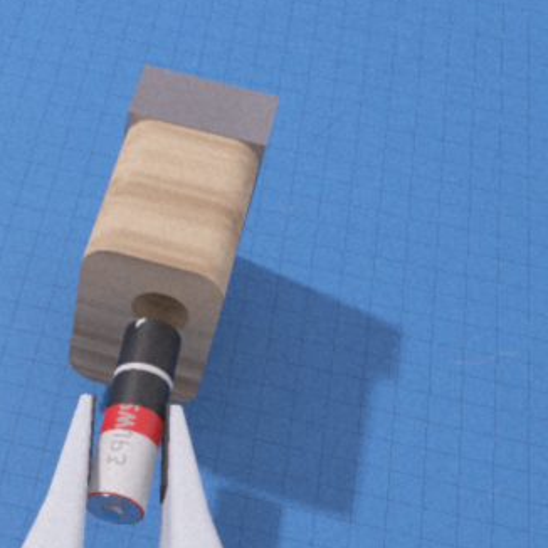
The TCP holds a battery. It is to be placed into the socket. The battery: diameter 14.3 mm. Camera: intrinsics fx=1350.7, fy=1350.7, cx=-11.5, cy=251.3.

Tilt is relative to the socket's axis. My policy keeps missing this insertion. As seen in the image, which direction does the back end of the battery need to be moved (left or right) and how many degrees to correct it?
Left, 3 degrees

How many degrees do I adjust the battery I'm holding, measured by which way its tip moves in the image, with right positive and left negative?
3°

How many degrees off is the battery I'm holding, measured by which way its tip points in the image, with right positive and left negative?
-3°

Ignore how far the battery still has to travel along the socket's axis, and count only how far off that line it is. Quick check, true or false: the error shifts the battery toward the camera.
False

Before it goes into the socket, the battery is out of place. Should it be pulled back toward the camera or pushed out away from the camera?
Pulled back

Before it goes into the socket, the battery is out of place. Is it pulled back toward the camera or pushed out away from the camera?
Pushed out
